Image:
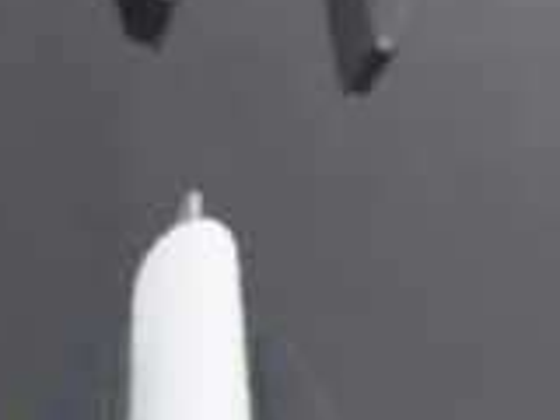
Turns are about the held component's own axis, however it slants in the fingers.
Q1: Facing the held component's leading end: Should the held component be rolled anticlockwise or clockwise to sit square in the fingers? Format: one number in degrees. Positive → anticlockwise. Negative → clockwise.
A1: -21

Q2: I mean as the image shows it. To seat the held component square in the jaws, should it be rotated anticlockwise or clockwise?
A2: anticlockwise
